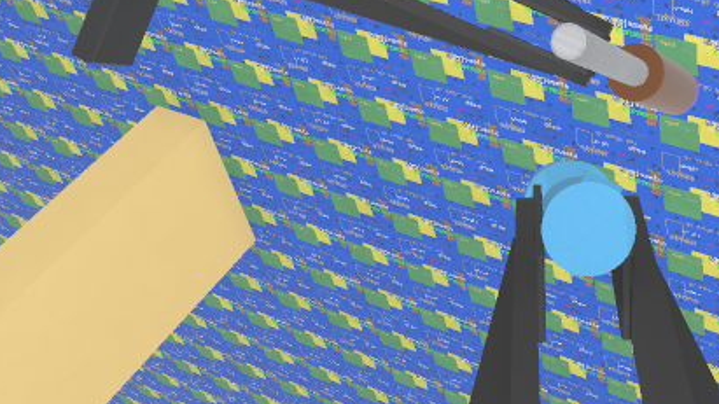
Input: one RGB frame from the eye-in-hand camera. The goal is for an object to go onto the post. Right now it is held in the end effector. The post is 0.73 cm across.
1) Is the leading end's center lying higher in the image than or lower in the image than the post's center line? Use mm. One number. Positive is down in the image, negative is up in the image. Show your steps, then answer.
Leading end at (565, 201), post at (567, 41)
Gap along the axis ≈ 2.4 mm
Pushed straight on, it lands at (568, 201)
Its miss has a component of 160.4 px down in the image
Scale that way ≈ 5.09 px/mm
Offset = 160.4 / 5.09 = 31.5 mm
=> +31.5

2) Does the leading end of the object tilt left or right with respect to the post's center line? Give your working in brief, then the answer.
Leading end at (565, 201)
50 mm back along its center line: (578, 217)
If it were straight, that would be at (484, 210)
The difference has a component of 90.6 px right
At about 6.45 px/mm, that's 90.6 / 6.45 = 14.0 mm
Its rear end leans asin(14.0 / 50) = 16° that way, so its leading end points left
=> left

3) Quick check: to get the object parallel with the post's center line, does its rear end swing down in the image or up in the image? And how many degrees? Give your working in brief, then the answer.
Leading end at (565, 201)
50 mm back along its center line: (578, 217)
If it were straight, that would be at (484, 210)
The difference has a component of 6.0 px down in the image
At about 6.71 px/mm, that's 6.0 / 6.71 = 0.9 mm
Its rear end leans asin(0.9 / 50) = 1° that way, so its leading end points up in the image
=> up, 1 deg
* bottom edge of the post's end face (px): (567, 56)
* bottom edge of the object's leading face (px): (565, 243)
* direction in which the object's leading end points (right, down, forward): [-0.05, 0.02, 1.00]
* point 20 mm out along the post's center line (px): (540, 28)
